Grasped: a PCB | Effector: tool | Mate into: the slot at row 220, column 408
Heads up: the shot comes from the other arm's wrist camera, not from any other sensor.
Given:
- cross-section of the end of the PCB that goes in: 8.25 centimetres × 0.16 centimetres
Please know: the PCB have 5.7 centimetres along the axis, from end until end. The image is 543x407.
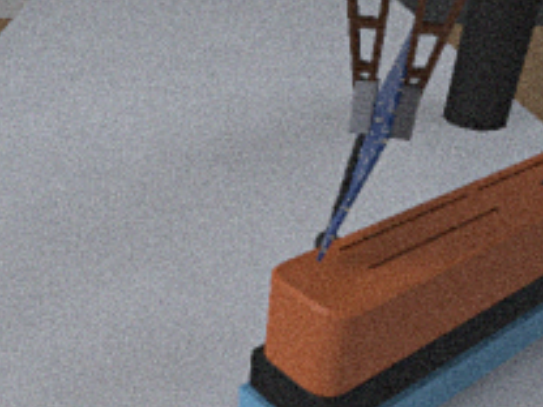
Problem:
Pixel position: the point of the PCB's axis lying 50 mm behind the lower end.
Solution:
[395, 88]
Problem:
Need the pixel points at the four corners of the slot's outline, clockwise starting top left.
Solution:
[339, 248], [463, 194], [467, 196], [343, 250]
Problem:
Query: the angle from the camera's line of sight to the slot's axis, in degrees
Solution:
63 degrees
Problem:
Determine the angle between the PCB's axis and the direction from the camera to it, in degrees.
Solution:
53 degrees
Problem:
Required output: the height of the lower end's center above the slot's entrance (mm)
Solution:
14.3 mm
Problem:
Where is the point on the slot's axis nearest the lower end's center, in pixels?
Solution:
[414, 189]
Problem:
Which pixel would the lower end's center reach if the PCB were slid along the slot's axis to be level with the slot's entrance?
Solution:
[334, 225]
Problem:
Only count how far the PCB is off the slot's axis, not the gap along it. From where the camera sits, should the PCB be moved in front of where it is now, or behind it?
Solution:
behind
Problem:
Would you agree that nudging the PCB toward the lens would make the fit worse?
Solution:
Yes
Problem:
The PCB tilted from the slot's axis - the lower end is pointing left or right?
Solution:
Left
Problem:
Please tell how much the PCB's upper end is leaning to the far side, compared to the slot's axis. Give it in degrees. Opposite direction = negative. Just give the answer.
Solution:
-12
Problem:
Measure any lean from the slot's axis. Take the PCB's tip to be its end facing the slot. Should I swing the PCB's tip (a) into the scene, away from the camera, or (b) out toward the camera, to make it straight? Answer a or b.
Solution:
b
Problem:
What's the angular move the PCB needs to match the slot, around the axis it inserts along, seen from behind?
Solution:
36 degrees clockwise
